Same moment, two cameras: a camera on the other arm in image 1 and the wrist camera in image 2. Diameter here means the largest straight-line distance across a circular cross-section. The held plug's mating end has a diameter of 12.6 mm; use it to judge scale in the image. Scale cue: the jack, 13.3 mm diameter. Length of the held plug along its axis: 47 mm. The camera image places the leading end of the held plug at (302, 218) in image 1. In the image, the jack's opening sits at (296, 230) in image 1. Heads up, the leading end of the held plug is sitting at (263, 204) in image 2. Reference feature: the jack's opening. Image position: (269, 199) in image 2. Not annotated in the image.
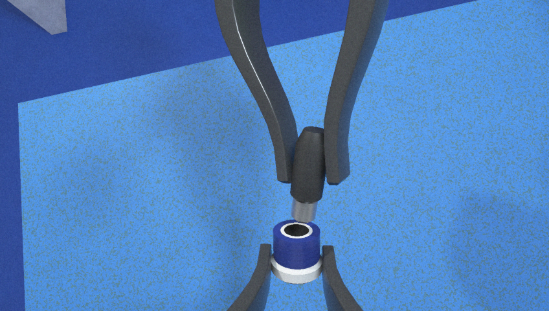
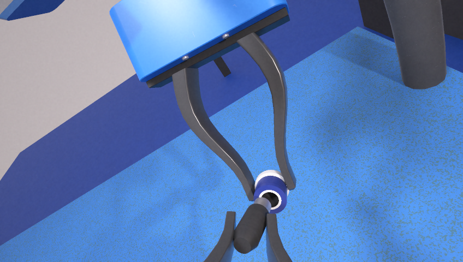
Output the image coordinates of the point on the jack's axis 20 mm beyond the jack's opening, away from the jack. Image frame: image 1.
(296, 194)

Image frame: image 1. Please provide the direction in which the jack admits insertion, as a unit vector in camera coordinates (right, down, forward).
[0.02, 0.97, 0.26]

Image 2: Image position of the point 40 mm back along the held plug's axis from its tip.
(245, 238)

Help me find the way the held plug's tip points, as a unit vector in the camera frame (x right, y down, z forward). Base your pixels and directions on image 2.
[0.36, -0.24, 0.90]

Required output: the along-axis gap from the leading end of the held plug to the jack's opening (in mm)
8.3 mm

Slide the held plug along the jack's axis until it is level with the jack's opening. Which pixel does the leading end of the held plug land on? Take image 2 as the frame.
(264, 197)

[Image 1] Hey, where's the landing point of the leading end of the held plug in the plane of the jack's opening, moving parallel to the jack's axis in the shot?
(302, 233)

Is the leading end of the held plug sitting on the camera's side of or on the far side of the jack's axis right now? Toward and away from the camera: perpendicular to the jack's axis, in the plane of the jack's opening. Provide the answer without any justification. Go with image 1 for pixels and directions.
Camera's side

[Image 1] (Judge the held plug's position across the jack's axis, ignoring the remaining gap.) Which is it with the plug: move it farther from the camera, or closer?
Move it farther from the camera, 2.9 mm.

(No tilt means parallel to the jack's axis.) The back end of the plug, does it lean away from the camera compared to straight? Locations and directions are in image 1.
No

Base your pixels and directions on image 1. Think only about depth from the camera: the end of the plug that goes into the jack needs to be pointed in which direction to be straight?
Toward the camera

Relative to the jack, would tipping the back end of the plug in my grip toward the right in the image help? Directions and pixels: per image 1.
No

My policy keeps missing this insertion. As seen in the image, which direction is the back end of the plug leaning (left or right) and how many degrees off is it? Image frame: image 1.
Right, 6 degrees

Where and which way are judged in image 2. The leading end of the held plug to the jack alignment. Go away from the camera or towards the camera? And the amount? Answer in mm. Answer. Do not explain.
Away, 0.9 mm
